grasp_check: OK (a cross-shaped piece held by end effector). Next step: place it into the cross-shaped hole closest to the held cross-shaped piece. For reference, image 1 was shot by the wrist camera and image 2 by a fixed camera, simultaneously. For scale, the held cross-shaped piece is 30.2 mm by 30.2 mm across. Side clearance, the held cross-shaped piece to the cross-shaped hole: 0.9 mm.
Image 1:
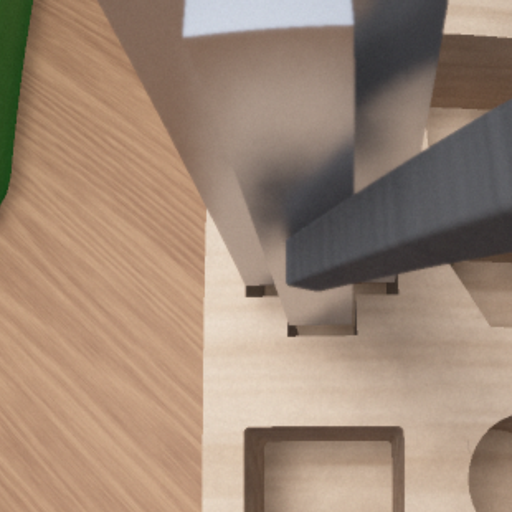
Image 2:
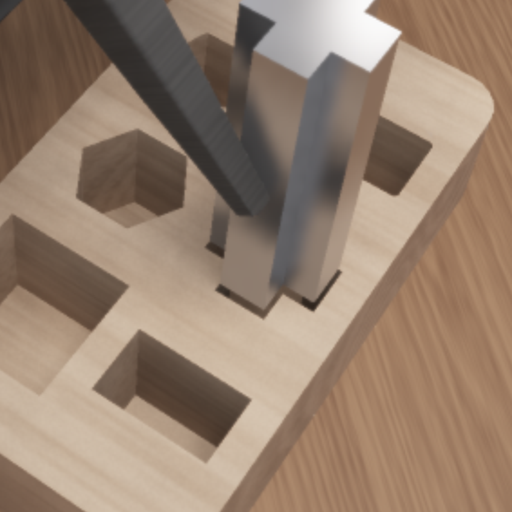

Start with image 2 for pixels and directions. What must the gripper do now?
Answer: It's lined up and straight, so push it straight in.
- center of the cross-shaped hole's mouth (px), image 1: (320, 263)
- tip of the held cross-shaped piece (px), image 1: (318, 254)
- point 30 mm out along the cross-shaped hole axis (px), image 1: (313, 201)
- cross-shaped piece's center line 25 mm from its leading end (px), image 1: (312, 202)
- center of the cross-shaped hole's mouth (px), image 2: (273, 259)
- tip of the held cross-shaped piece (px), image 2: (274, 253)
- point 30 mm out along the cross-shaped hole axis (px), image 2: (286, 191)
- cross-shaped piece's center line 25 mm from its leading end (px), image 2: (285, 196)
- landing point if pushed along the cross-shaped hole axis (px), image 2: (272, 261)
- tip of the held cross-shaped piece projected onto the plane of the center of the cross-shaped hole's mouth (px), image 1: (319, 261)
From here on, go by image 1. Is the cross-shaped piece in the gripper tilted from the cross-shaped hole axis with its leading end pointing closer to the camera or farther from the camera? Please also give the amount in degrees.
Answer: 0°
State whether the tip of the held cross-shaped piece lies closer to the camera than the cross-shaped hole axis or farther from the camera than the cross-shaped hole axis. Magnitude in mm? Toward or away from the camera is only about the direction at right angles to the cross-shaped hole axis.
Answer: 1 mm farther
